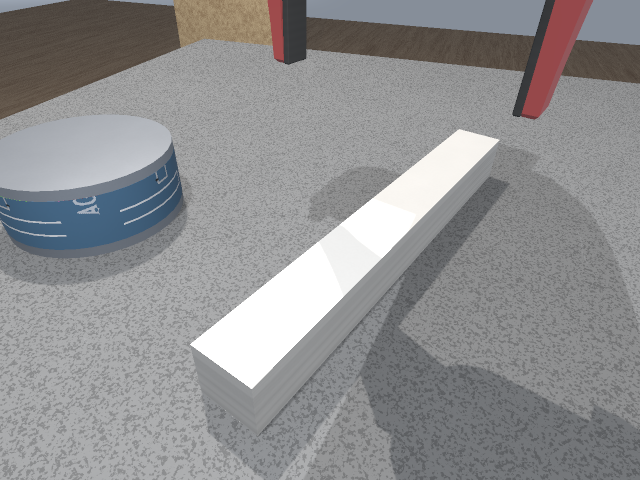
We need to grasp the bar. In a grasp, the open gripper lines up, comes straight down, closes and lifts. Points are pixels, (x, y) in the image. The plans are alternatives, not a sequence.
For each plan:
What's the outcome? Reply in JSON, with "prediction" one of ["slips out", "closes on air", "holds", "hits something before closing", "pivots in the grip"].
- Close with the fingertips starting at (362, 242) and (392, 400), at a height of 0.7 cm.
{"prediction": "hits something before closing"}
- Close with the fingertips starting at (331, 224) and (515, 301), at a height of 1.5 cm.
{"prediction": "holds"}
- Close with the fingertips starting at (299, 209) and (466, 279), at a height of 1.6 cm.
{"prediction": "holds"}
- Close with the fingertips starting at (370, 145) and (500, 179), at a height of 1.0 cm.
{"prediction": "holds"}
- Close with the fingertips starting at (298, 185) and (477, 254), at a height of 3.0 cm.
{"prediction": "closes on air"}
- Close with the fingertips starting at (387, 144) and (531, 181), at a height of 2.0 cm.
{"prediction": "holds"}
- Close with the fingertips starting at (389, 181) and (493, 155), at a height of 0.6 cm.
{"prediction": "slips out"}
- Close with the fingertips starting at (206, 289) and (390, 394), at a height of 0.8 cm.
{"prediction": "holds"}
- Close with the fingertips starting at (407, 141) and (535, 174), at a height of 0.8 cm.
{"prediction": "holds"}
